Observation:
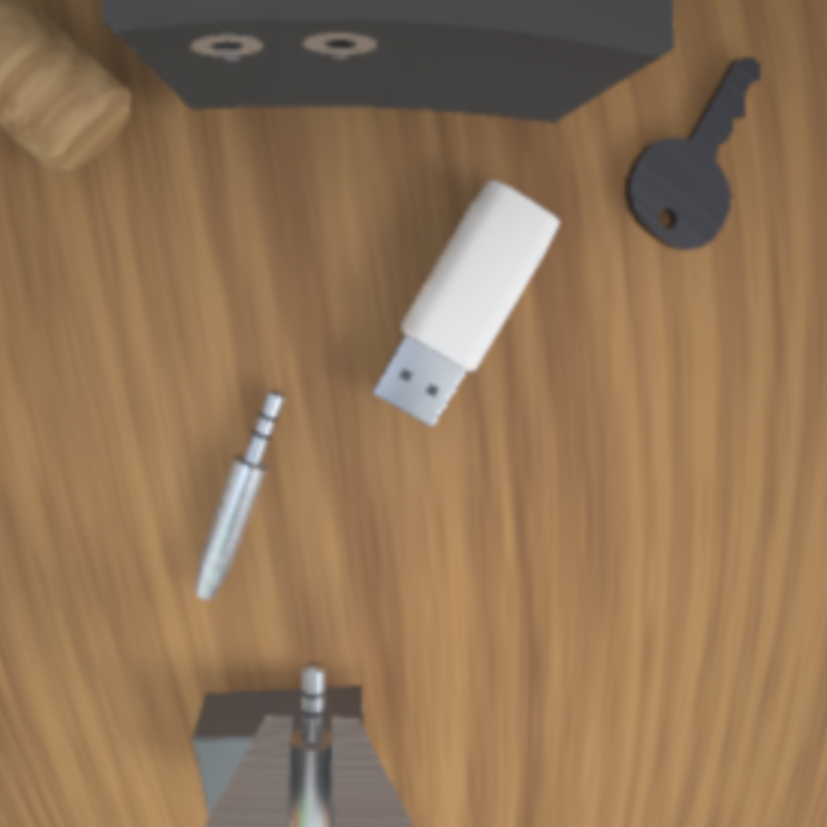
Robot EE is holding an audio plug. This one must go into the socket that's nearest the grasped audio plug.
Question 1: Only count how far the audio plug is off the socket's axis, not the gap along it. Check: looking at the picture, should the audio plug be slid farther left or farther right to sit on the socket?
Farther right
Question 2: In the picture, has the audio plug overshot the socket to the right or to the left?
It has overshot to the left.
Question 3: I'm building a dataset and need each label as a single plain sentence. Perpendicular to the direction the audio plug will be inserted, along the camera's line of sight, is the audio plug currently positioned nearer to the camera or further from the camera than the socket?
It is positioned further from the camera.
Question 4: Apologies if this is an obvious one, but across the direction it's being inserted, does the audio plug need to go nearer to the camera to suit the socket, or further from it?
nearer
